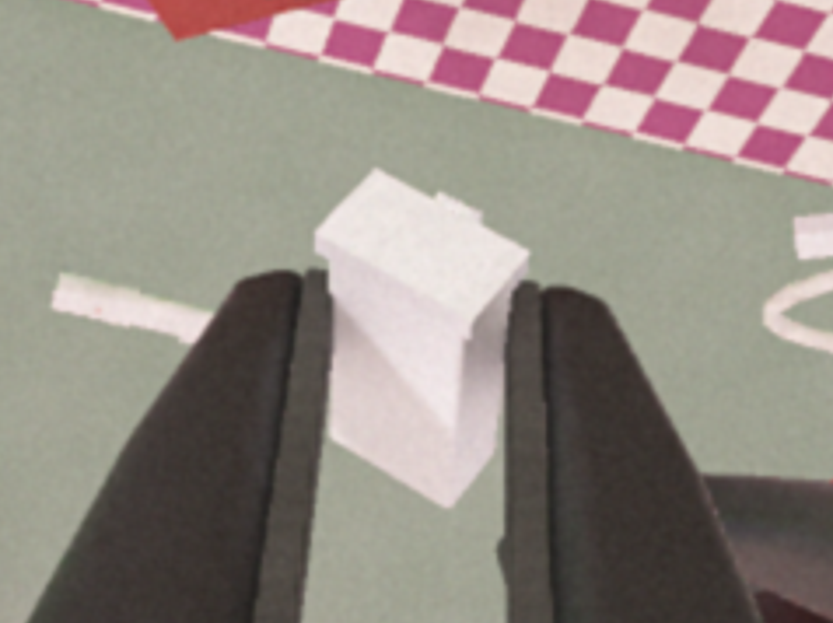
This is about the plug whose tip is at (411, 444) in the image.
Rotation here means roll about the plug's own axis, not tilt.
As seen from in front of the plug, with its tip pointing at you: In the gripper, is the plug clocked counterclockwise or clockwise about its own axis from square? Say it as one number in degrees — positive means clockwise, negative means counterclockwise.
-32
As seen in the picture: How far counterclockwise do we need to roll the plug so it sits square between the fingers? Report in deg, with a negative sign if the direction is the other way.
32
